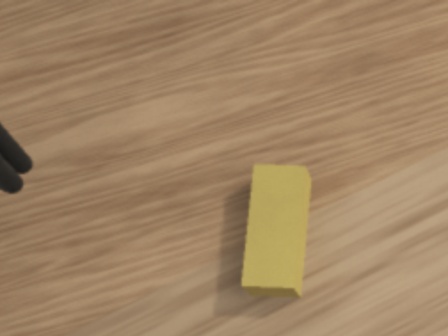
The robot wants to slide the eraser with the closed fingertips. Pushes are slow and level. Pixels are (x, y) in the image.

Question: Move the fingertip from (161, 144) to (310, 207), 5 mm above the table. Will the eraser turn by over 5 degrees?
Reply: Yes
